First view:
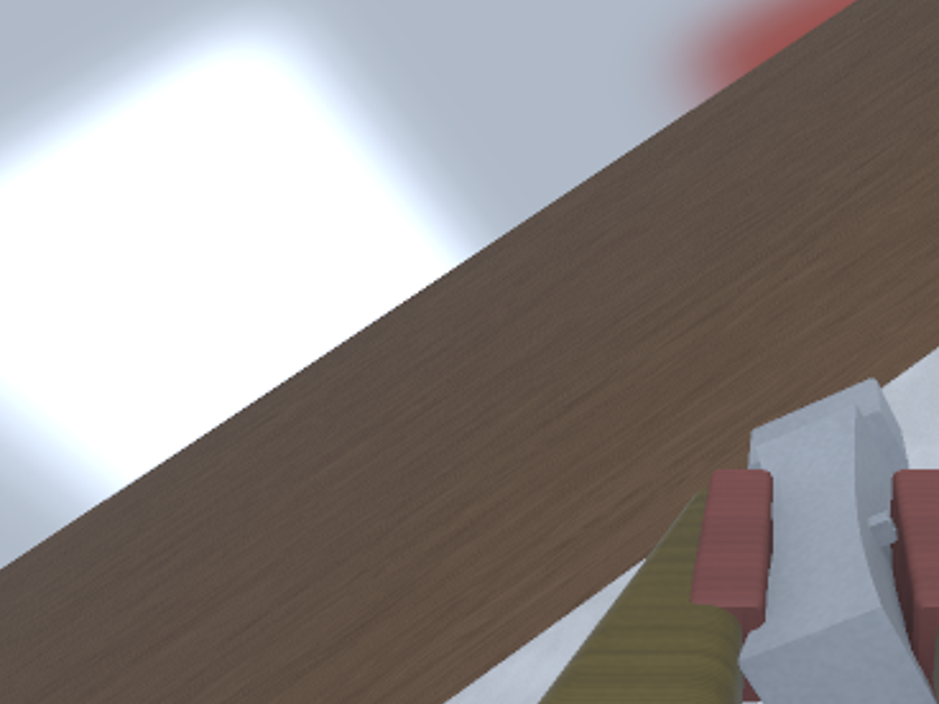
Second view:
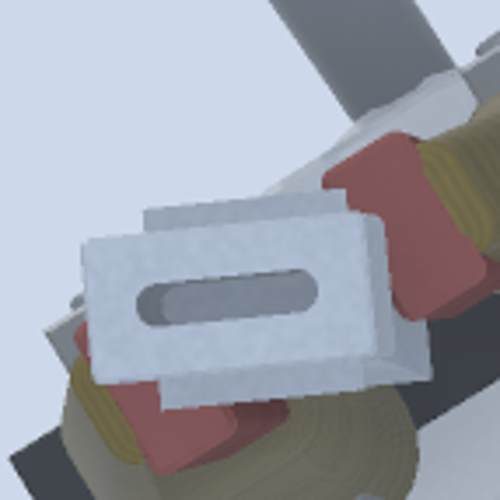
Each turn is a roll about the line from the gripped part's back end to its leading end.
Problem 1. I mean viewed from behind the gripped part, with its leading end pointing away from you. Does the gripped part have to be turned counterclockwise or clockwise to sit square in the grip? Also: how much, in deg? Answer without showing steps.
Clockwise, 26 degrees
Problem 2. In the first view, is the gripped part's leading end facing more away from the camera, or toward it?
Away
